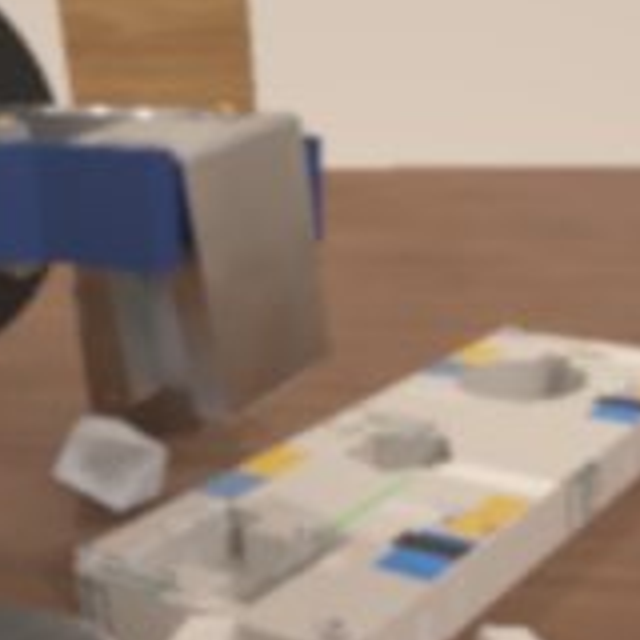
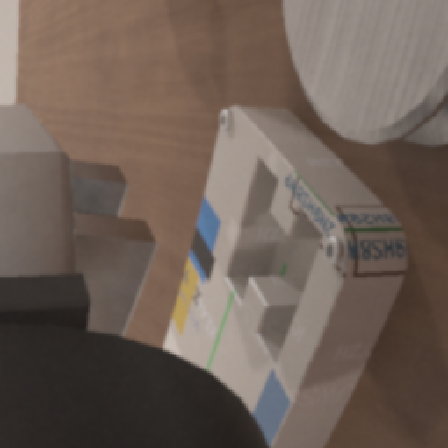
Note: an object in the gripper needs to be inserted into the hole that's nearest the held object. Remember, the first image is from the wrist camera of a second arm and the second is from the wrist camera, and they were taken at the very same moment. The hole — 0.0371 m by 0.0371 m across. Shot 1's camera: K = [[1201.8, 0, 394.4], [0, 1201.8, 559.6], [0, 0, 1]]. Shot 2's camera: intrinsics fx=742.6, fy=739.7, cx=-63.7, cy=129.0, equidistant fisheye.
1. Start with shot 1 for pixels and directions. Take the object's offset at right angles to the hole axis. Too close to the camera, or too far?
Too far.
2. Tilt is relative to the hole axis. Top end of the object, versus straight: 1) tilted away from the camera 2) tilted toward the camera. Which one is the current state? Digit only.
2
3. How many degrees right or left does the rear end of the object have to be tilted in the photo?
4° right.
